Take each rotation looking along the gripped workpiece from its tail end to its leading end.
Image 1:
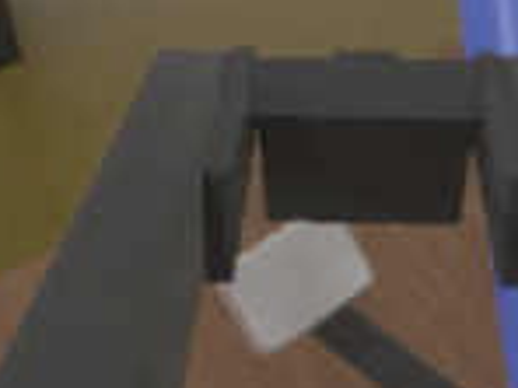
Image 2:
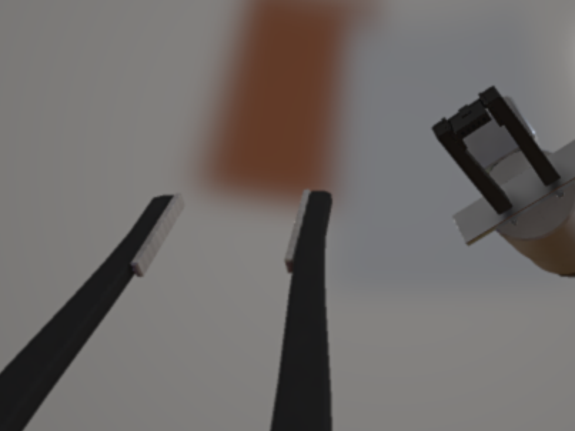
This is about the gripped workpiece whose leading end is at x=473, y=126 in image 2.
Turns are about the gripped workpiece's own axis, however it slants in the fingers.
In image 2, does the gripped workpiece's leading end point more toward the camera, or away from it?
toward

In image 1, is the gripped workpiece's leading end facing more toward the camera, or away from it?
away

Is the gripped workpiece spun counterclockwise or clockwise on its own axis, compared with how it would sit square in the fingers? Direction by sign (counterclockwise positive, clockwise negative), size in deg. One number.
0
